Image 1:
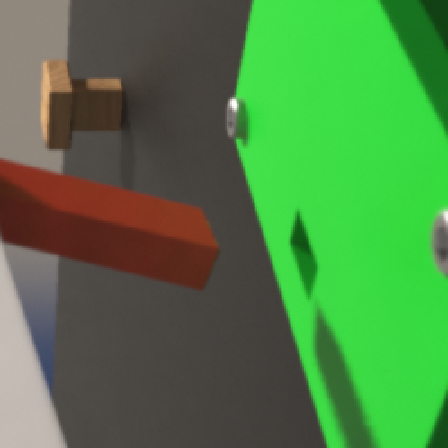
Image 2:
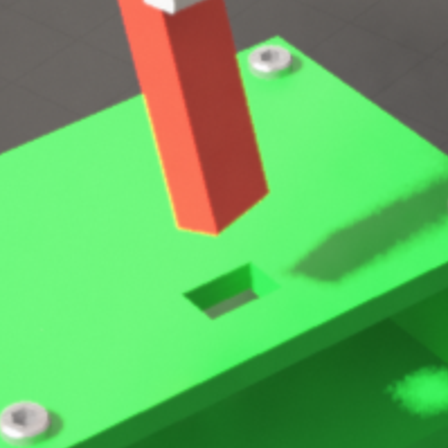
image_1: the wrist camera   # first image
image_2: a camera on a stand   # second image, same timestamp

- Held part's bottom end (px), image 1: x=204, y=249
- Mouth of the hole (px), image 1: x=303, y=254
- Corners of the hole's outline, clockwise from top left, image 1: x=297, y=206, x=318, y=267, x=309, y=303, x=289, y=242
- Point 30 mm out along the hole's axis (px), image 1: x=70, y=254
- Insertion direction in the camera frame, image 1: [1.00, 0.00, 0.01]
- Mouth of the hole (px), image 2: x=231, y=290
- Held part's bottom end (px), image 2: x=225, y=213
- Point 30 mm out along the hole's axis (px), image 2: x=230, y=92
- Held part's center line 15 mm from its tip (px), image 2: x=197, y=104
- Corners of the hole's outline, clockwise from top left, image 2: x=180, y=294, x=250, y=261, x=282, y=287, x=212, y=321
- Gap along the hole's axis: 13 mm
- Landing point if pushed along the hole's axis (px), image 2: x=225, y=293
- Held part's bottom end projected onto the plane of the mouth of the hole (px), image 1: x=301, y=249
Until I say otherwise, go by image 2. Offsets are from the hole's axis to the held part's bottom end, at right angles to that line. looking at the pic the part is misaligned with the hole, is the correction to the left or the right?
to the right
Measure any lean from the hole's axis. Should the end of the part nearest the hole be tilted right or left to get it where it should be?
left
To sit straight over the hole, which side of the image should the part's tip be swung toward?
Left
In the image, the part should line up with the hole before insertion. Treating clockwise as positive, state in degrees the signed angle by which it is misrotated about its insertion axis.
-16°
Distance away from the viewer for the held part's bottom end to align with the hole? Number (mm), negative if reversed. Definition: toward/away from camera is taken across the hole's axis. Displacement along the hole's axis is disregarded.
1
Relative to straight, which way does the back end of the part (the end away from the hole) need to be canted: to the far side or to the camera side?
Camera side
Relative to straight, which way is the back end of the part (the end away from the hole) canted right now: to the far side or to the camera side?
Far side
